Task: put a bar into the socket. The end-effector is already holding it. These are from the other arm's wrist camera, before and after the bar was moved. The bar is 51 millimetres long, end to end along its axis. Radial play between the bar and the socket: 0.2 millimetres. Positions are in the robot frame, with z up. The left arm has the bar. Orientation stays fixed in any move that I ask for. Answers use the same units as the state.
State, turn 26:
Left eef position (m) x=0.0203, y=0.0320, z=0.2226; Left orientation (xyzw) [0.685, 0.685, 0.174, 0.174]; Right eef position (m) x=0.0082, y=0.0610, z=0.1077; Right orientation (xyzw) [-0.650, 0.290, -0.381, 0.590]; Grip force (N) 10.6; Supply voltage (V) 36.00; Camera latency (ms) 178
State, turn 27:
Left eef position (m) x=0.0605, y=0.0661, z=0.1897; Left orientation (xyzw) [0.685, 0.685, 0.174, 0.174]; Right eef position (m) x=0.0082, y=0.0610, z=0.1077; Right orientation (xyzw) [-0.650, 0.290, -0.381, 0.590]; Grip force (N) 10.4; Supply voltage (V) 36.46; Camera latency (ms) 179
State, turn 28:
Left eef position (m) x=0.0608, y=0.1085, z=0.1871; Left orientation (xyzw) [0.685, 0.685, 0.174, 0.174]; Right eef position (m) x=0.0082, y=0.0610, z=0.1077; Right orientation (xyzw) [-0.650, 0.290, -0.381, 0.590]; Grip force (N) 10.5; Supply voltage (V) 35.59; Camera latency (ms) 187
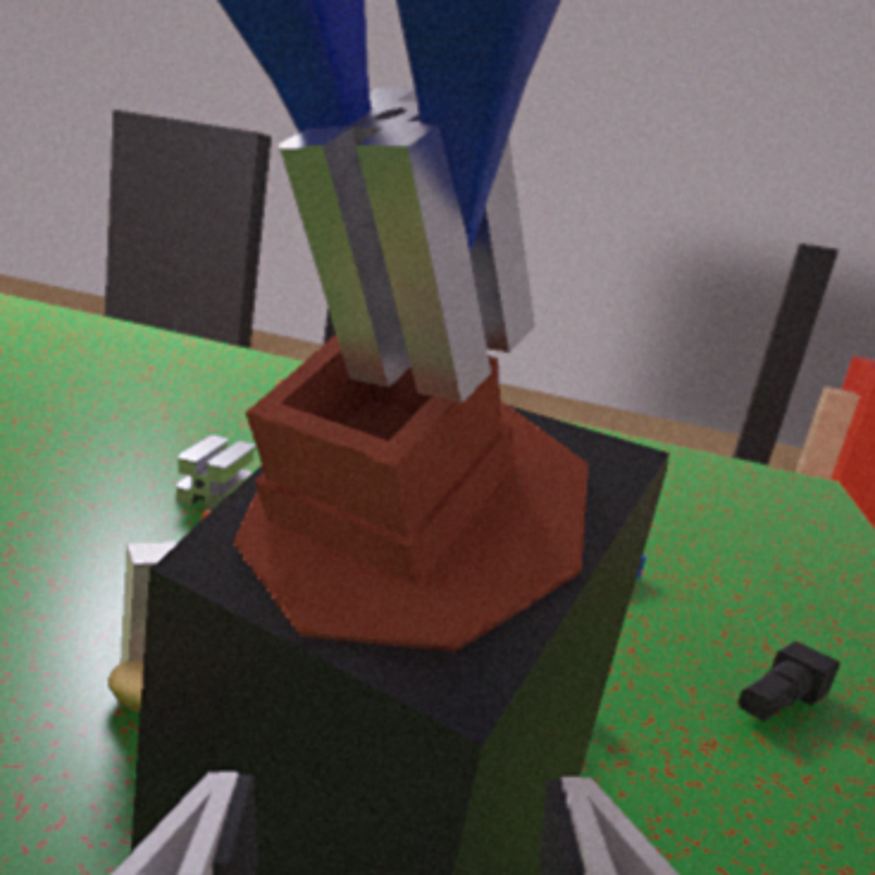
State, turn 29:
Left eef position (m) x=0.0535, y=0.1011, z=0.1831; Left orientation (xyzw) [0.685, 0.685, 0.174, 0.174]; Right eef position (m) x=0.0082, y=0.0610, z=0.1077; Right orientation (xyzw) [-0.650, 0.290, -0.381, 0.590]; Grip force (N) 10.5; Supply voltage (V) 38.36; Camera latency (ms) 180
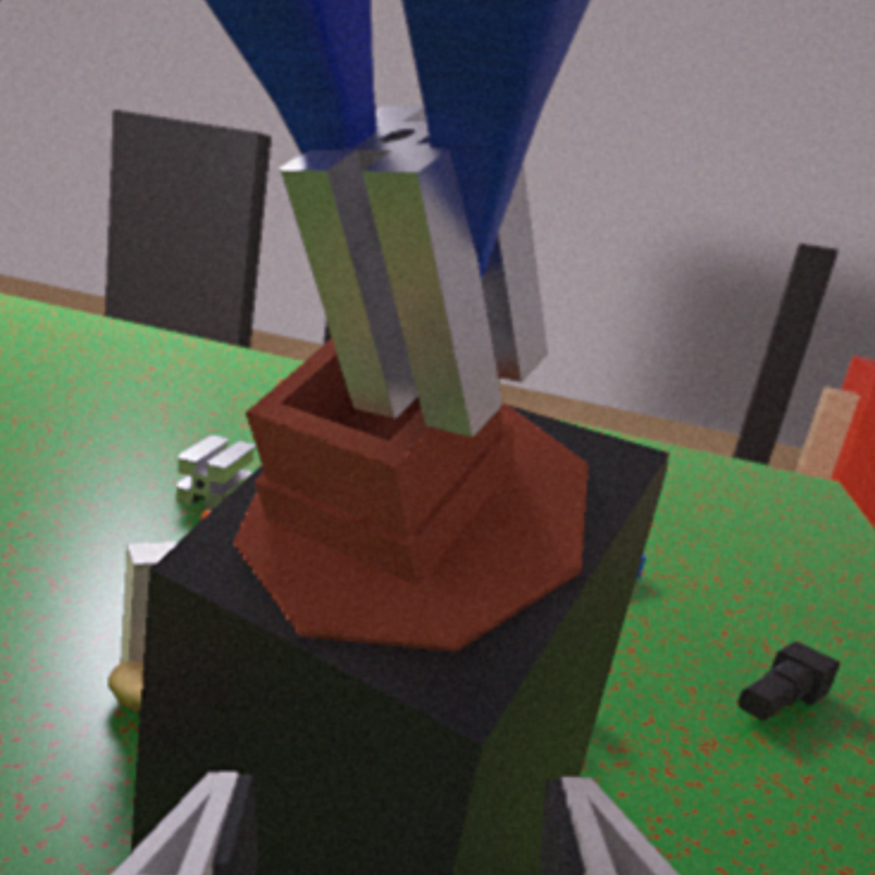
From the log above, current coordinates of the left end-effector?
x=0.0535, y=0.1011, z=0.1831
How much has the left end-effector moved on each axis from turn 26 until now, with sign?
x=0.0332, y=0.0691, z=-0.0395
